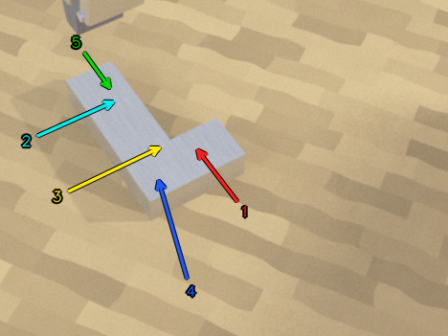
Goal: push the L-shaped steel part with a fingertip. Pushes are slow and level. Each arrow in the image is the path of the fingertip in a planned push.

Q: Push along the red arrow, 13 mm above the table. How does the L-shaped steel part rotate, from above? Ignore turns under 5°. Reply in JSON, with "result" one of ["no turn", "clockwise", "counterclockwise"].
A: {"result": "counterclockwise"}
